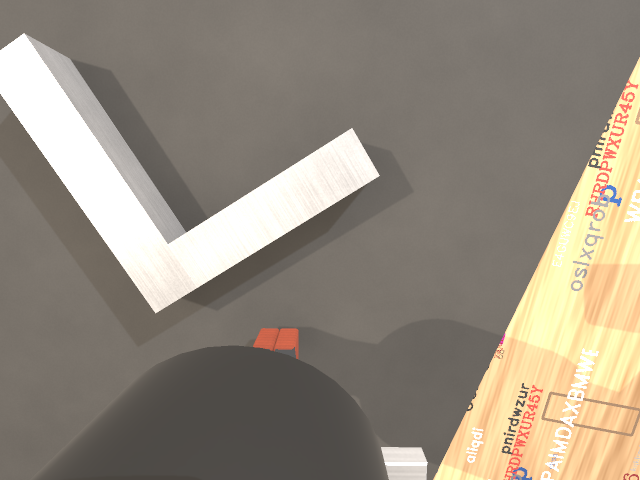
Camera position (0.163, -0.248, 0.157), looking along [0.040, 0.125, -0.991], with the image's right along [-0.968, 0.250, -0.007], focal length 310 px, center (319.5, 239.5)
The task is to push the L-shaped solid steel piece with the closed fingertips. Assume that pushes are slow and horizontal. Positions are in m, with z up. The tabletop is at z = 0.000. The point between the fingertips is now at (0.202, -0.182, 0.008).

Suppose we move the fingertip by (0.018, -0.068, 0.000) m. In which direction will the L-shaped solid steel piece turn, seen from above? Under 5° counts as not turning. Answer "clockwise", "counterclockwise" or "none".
none
